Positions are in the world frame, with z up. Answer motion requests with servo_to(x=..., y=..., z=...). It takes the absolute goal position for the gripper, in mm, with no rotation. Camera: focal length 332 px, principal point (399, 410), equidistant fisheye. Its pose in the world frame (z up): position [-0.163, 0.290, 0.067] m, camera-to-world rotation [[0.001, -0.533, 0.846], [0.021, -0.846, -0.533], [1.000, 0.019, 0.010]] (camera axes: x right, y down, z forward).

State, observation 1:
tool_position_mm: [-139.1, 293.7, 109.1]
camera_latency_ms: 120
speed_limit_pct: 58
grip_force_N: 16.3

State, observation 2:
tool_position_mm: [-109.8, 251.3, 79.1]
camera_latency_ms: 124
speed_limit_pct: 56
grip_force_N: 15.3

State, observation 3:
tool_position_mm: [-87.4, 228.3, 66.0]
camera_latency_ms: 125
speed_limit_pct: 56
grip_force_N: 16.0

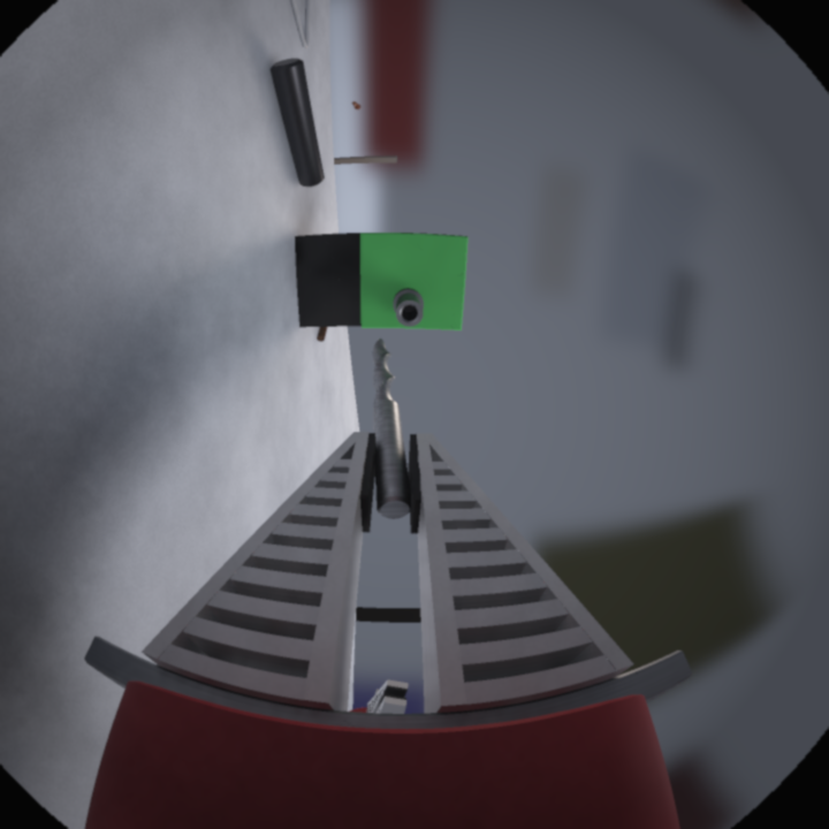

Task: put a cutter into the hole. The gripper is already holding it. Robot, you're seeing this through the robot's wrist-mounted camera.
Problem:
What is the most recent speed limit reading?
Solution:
56%
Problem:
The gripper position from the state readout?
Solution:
[-87.4, 228.3, 66.0]
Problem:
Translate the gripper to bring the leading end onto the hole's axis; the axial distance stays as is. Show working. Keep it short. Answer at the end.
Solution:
Now at [-87.4, 228.3, 66.0]
Move by [0.6, 11.2, 13.9]
x: -87.4 + 0.6 = -86.8
y: 228.3 + 11.2 = 239.5
z: 66.0 + 13.9 = 79.9
Answer: servo_to(x=-86.8, y=239.5, z=79.9)
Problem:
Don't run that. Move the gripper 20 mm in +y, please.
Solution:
servo_to(x=-87.4, y=248.3, z=66.0)
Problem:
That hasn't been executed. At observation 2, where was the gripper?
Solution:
[-109.8, 251.3, 79.1]
